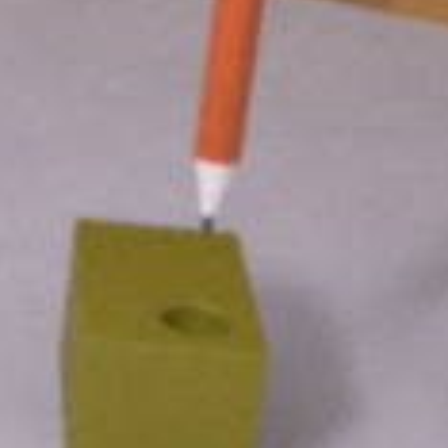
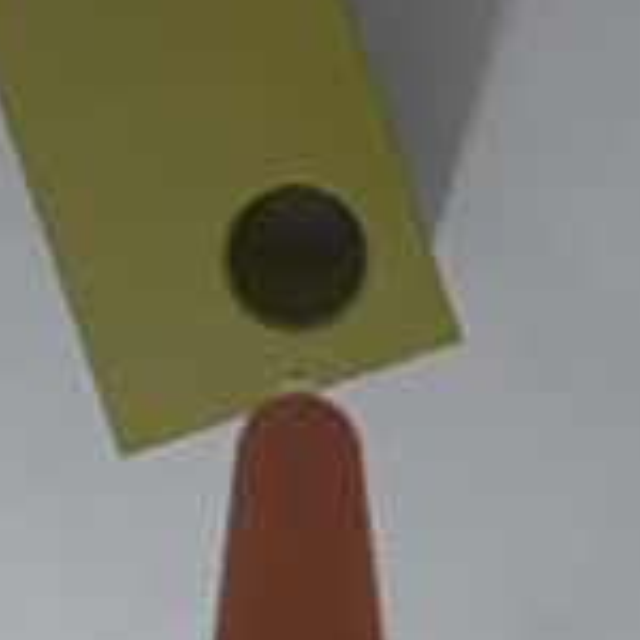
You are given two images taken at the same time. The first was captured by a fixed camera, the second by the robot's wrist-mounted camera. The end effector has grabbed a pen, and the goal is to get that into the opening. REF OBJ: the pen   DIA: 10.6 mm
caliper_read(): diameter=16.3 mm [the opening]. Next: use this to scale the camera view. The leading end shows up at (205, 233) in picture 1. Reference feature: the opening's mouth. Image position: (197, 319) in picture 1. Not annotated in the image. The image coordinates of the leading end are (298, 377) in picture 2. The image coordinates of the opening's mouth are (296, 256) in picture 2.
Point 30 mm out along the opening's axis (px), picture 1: (214, 199)
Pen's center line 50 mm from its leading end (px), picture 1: (236, 22)
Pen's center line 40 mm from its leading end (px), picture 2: (298, 587)
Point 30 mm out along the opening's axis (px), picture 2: (296, 340)
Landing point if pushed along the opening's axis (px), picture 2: (298, 304)
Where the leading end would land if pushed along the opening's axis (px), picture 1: (192, 328)
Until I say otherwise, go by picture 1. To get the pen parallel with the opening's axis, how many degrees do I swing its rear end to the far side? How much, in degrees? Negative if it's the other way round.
0.0
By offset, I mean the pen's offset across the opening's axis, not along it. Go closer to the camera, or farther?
Farther.
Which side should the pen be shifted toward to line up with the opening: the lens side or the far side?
the far side
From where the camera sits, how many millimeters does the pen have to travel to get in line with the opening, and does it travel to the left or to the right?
1 mm, to the right
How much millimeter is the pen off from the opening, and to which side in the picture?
1 mm to the left
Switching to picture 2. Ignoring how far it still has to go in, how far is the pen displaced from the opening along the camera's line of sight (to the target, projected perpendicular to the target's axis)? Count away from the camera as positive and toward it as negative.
+6 mm
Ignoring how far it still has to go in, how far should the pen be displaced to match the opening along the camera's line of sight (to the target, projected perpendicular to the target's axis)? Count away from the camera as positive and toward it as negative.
-6 mm
